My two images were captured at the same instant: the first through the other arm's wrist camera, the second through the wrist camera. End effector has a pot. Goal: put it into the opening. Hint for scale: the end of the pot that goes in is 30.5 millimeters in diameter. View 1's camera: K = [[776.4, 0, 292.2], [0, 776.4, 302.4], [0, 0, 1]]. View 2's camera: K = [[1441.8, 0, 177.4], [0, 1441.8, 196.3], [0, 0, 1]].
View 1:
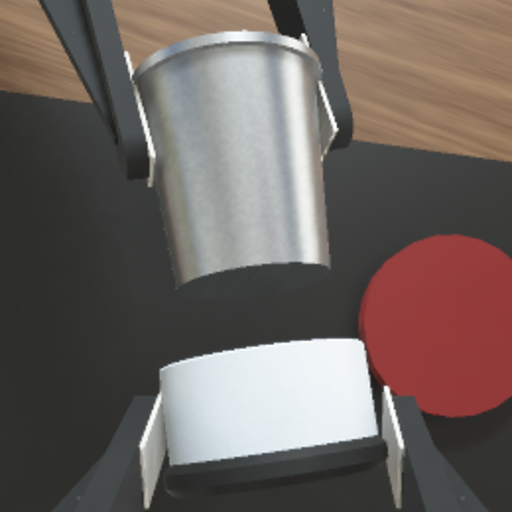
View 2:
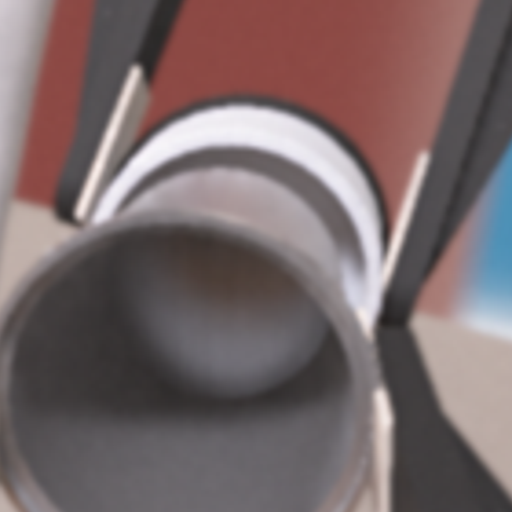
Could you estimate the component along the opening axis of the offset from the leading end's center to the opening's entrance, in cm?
1.48
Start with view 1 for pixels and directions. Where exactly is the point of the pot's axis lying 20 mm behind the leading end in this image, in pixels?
(241, 185)
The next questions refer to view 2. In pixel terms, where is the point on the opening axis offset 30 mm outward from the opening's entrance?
(207, 347)
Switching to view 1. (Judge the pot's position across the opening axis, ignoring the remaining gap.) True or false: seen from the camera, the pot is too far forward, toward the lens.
True
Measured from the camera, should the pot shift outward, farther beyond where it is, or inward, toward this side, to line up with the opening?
Outward
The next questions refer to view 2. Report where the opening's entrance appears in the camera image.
(231, 276)
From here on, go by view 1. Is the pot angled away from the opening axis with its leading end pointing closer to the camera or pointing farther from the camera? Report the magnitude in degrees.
0 deg
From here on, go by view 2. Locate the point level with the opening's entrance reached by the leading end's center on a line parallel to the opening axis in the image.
(231, 257)
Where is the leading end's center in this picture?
(220, 288)
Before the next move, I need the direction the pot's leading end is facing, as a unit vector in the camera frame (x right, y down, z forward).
[0.13, -0.22, 0.97]
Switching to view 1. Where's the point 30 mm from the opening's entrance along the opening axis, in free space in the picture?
(241, 212)
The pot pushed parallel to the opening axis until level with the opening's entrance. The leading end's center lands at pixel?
(264, 355)
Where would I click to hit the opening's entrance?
(261, 357)
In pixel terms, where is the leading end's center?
(254, 282)
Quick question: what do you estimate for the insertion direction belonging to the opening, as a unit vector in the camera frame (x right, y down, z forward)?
[0.14, 0.98, -0.16]
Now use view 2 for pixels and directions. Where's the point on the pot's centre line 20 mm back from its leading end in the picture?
(203, 337)
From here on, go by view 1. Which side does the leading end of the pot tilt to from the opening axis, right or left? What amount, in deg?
0 deg
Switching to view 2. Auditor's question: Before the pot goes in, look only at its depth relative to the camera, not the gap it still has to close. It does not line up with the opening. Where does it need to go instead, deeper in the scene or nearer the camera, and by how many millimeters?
Deeper in the scene, 2.6 mm
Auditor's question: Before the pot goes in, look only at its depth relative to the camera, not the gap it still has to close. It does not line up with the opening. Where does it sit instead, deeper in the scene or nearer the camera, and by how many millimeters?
Nearer the camera, 2.6 mm
